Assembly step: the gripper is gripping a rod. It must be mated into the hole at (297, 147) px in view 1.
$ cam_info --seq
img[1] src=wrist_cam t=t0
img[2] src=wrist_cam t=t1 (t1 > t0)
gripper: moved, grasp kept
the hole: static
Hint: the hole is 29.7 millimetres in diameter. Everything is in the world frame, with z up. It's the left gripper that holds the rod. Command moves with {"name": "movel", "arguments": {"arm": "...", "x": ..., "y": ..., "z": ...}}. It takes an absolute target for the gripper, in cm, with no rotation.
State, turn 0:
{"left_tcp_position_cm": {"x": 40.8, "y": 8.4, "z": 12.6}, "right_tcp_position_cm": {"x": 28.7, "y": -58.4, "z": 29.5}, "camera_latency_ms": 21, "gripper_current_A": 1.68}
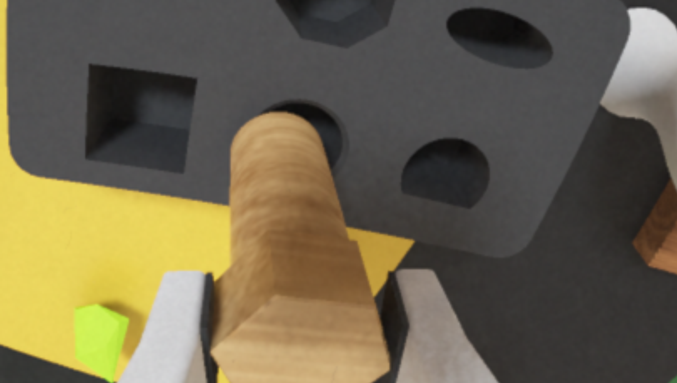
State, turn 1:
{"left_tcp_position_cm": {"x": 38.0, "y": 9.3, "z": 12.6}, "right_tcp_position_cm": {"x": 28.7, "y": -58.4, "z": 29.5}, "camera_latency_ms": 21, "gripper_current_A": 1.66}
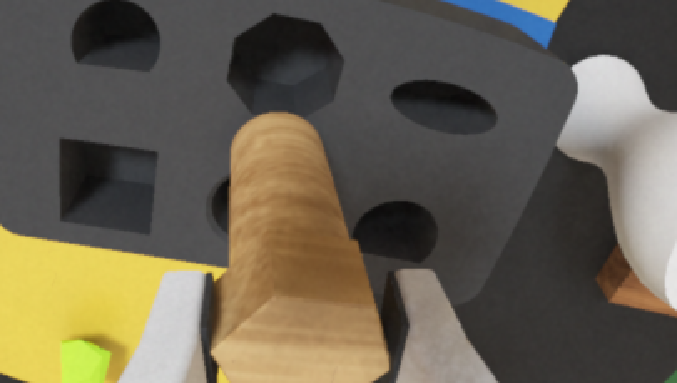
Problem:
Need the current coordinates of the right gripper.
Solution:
{"x": 28.7, "y": -58.4, "z": 29.5}
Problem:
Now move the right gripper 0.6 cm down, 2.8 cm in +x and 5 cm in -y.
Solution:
{"name": "movel", "arguments": {"arm": "right", "x": 31.5, "y": -63.4, "z": 28.9}}
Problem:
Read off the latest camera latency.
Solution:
21 ms
